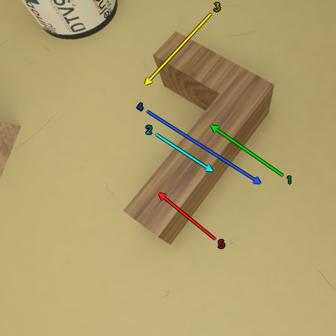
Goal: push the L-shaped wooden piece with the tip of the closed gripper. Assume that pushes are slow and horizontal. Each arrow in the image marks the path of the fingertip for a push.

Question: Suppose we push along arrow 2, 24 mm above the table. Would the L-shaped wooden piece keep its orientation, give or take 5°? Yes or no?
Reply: No
